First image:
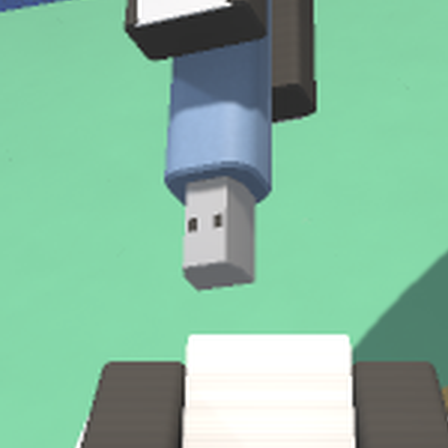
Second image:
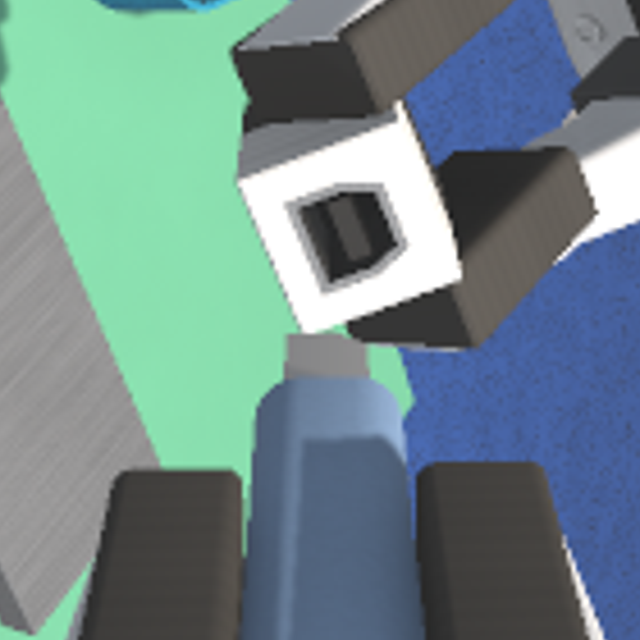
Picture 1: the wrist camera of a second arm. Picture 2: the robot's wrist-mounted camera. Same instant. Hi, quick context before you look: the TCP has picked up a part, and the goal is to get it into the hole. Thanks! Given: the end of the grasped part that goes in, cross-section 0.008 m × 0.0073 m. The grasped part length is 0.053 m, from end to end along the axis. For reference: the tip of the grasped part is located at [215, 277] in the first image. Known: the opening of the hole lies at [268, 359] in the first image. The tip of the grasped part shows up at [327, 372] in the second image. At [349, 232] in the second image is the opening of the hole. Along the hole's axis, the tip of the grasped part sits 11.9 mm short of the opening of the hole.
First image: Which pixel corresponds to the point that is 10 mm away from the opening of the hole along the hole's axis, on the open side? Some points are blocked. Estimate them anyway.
[268, 275]
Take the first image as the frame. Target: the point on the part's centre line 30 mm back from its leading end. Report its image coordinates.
[221, 76]
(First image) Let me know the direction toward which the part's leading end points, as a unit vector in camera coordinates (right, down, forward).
[0.00, 0.79, -0.61]
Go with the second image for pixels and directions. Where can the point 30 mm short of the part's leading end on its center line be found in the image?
[331, 582]
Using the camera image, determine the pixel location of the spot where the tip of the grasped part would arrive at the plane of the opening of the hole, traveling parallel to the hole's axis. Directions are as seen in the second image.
[325, 310]
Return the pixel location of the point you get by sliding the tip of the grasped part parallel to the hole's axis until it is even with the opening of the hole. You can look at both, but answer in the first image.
[211, 374]
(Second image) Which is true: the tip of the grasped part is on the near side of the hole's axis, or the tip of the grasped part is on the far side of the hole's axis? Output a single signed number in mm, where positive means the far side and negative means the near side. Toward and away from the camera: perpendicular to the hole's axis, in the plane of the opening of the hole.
8.0
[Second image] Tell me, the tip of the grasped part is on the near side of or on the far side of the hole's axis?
far side
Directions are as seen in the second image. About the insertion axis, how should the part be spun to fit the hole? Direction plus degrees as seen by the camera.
CCW 20°
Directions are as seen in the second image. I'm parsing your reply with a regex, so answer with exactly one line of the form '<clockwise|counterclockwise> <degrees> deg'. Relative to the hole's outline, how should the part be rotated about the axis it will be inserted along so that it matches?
counterclockwise 20 deg
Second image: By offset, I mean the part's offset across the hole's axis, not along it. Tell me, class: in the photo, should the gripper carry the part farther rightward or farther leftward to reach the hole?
It should carry it farther rightward.
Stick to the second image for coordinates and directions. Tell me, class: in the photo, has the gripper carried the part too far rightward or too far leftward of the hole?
It has carried it too far leftward.
